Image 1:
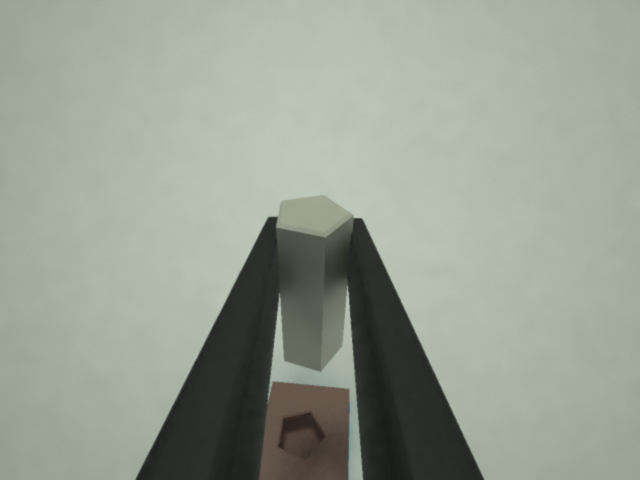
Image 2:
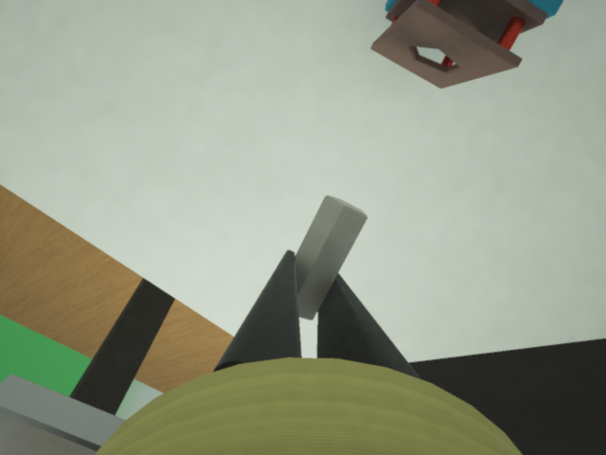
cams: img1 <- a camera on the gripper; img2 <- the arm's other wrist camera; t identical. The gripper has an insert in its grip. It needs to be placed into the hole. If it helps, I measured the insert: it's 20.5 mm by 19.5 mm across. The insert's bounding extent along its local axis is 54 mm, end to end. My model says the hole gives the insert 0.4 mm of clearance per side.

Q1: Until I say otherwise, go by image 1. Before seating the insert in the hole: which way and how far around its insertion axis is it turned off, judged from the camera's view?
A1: counterclockwise 5°

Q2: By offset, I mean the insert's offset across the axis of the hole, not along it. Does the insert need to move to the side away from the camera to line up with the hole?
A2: Yes

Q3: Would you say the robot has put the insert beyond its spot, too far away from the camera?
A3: No

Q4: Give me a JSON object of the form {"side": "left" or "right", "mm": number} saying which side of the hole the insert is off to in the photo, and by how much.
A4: {"side": "right", "mm": 4.3}

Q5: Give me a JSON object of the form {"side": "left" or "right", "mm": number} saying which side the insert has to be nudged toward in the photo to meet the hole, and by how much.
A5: {"side": "left", "mm": 4.3}

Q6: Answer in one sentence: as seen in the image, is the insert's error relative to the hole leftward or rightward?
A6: Its error is rightward.
